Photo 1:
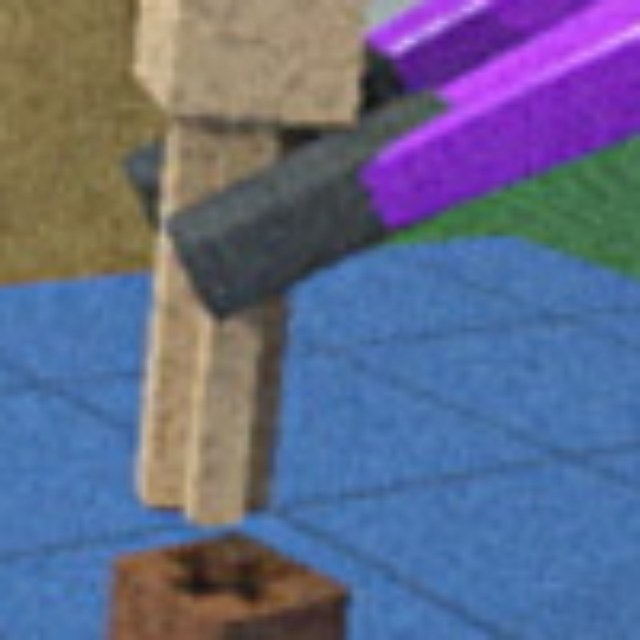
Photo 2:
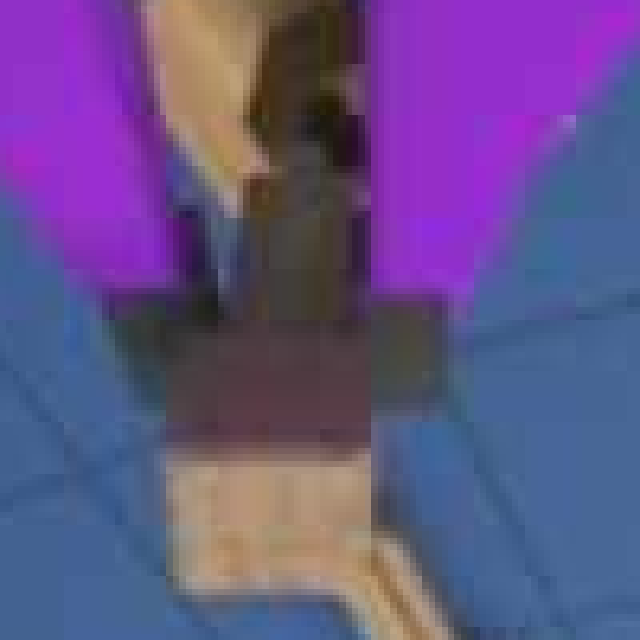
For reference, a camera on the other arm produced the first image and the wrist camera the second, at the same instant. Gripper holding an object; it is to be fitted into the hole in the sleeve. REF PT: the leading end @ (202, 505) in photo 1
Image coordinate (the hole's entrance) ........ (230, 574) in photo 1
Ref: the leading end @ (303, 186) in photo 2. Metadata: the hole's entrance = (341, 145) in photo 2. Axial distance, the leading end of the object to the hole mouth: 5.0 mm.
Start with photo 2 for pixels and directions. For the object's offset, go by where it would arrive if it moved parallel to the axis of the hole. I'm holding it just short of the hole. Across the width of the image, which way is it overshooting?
To the left.
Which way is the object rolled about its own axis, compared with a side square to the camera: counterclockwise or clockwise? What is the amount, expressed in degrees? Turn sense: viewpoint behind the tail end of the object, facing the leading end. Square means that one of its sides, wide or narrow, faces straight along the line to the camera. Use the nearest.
Counterclockwise, 6°
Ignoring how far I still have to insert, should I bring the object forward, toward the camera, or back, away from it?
I should bring it forward.
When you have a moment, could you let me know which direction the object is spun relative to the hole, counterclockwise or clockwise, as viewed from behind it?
Clockwise
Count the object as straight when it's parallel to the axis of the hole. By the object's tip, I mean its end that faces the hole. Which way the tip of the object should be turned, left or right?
It should be turned to the right.
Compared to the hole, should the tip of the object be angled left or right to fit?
Right.
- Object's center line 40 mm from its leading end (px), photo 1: (243, 78)
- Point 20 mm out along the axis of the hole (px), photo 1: (248, 359)
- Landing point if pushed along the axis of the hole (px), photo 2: (308, 162)
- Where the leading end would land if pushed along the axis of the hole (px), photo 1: (197, 558)
